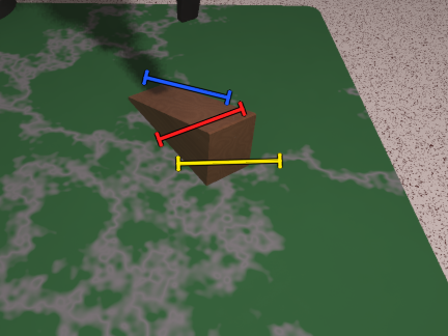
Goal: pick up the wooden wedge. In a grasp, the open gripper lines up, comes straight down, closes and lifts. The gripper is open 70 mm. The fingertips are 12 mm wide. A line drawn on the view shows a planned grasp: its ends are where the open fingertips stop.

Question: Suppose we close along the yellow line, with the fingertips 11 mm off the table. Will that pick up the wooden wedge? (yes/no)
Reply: no
